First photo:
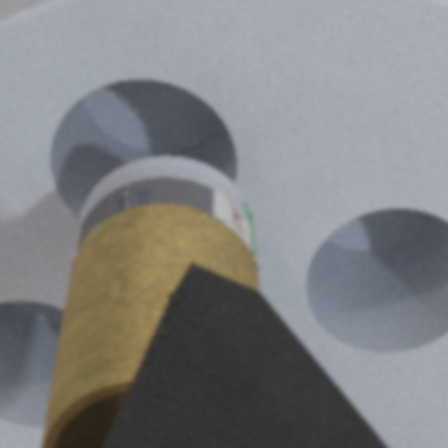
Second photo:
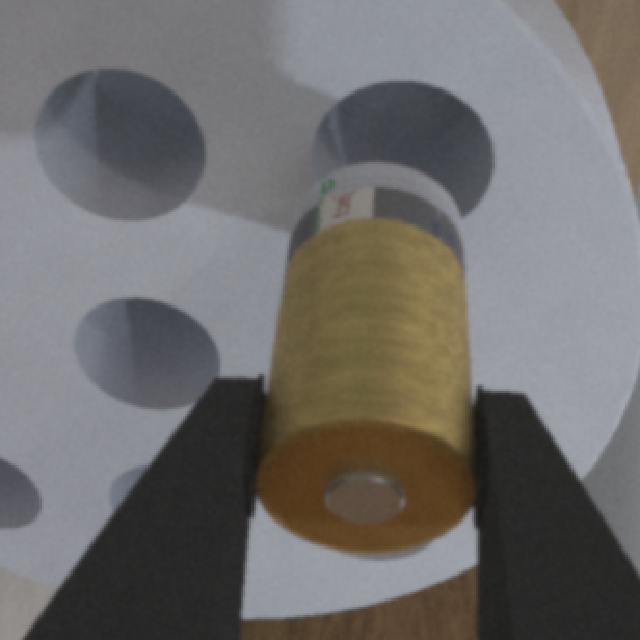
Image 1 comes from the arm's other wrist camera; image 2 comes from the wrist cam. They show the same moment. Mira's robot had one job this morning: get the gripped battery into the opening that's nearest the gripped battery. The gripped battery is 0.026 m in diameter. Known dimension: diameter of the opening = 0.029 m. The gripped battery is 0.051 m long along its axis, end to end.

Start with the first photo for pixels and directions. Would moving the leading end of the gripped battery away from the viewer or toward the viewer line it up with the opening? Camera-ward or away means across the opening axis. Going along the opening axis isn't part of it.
toward
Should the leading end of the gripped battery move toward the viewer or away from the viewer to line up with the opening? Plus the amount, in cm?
0.5 cm toward
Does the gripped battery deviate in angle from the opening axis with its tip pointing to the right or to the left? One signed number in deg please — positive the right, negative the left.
-2
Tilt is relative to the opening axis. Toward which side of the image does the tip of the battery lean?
Left
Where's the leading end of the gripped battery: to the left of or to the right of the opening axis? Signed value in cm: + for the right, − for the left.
0.5
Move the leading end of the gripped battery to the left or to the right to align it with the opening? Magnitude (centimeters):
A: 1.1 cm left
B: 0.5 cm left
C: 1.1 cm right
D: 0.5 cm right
B
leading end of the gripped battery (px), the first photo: (166, 232)
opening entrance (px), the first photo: (143, 165)
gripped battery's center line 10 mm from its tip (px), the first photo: (165, 269)
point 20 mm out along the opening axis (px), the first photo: (131, 233)
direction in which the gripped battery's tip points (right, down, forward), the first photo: [0.01, -0.57, 0.82]
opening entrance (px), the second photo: (402, 162)
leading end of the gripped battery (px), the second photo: (377, 231)
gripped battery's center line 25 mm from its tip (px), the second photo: (371, 345)
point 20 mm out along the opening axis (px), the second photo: (397, 235)
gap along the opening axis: 1.1 cm
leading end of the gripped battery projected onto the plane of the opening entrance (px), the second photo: (380, 194)
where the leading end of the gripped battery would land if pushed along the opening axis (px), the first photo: (171, 197)
